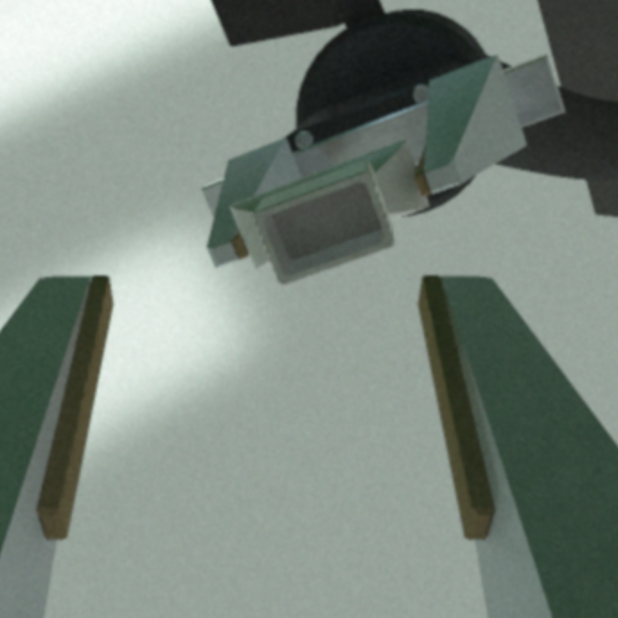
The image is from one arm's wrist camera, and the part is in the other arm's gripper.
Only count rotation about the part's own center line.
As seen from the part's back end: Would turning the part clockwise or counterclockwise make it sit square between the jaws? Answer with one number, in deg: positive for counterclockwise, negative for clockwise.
-1
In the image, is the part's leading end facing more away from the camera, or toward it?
toward
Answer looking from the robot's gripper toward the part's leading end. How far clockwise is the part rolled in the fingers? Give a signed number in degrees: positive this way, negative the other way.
-1
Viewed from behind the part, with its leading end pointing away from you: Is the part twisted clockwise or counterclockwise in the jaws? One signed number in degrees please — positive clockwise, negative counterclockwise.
-1
